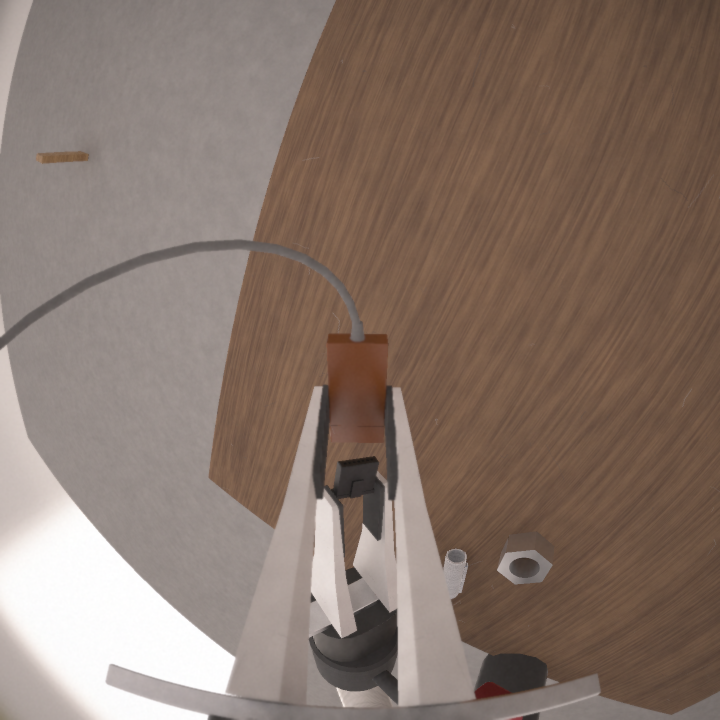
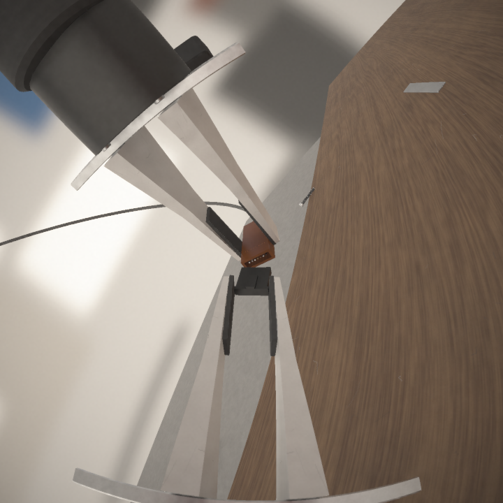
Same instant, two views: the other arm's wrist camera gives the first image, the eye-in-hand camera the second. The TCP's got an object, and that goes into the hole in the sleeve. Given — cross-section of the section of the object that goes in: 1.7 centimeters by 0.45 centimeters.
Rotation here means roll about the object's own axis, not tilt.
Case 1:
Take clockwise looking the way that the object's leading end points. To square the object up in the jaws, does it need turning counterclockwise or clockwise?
Clockwise

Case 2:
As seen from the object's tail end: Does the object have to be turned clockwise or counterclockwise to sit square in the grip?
Clockwise

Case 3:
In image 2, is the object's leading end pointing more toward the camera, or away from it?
Away

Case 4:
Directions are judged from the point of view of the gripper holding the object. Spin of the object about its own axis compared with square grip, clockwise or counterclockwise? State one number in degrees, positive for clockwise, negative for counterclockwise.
-9.6

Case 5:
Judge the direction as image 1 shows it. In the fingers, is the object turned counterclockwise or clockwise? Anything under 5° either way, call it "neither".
Clockwise
